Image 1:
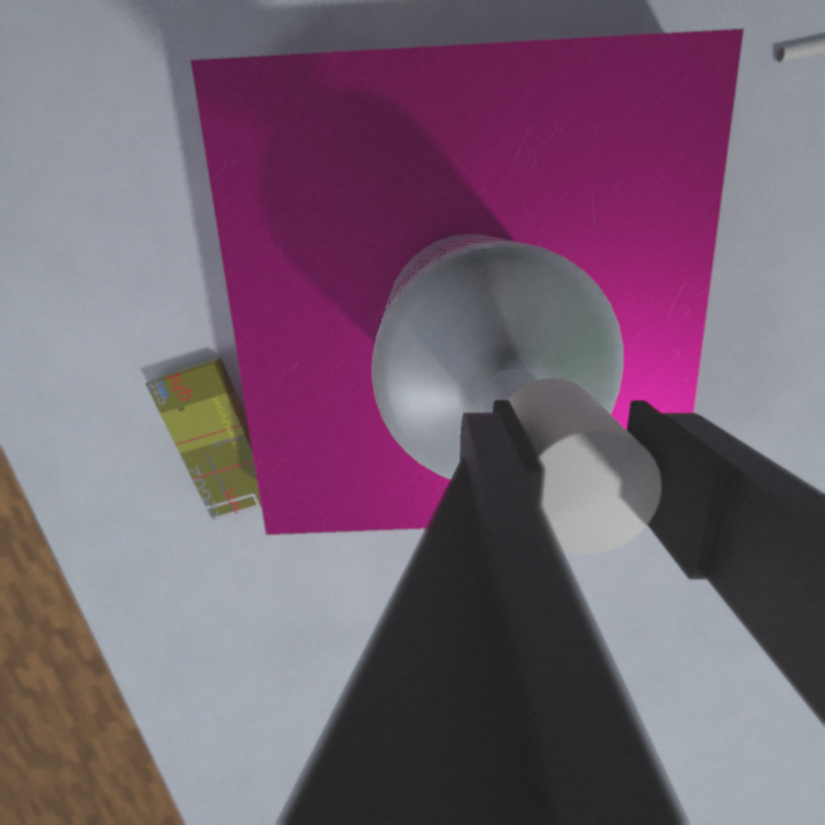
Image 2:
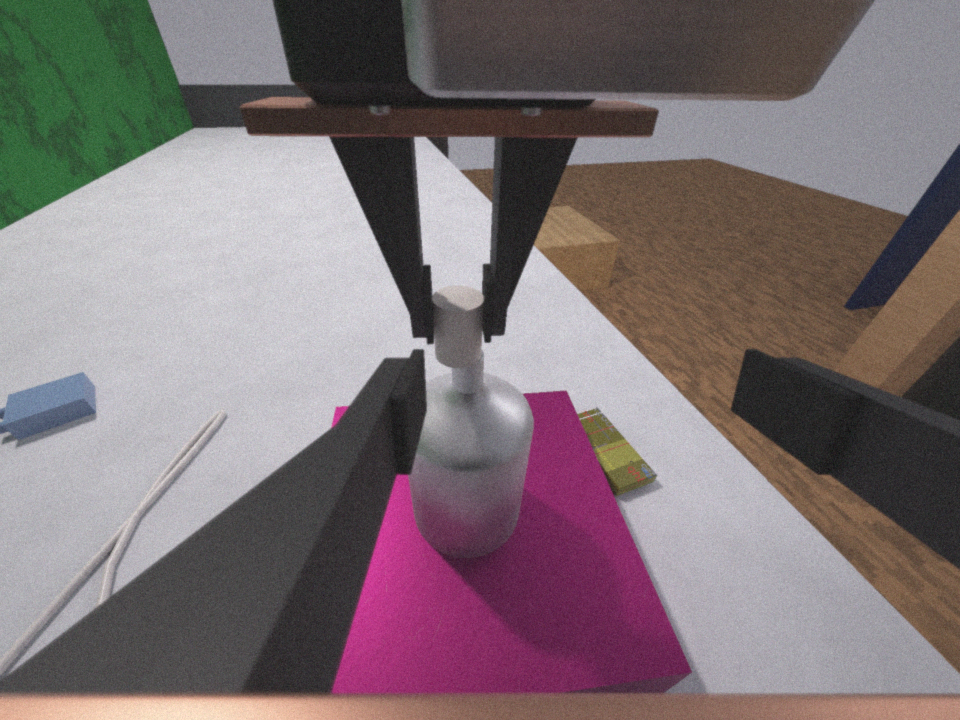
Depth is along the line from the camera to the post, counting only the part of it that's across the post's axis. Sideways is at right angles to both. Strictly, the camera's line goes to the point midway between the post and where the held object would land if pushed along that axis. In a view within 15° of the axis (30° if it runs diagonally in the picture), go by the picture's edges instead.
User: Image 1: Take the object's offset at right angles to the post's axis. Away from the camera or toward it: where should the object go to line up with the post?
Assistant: Toward it
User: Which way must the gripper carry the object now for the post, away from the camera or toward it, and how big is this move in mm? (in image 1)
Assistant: Toward the camera, 1.9 mm.
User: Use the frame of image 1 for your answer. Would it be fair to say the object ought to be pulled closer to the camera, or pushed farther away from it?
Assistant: pulled
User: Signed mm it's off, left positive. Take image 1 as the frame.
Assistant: -3.0 mm
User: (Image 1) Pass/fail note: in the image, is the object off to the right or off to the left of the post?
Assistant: Off to the right
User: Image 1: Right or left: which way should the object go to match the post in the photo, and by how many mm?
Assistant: Left, 3.0 mm
